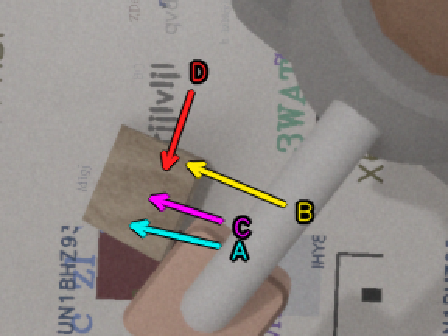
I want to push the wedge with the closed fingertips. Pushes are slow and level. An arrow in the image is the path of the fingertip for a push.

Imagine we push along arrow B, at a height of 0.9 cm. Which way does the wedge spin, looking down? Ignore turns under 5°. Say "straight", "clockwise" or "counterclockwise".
counterclockwise
